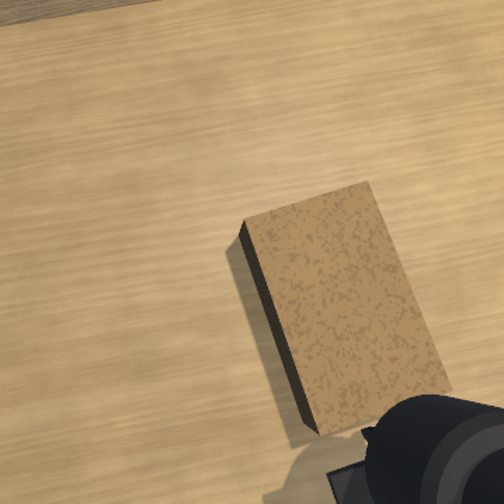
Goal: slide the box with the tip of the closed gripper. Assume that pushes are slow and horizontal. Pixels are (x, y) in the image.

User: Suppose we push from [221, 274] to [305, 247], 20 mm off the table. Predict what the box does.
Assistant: It slides, and turns clockwise by about 25° (seen from above).
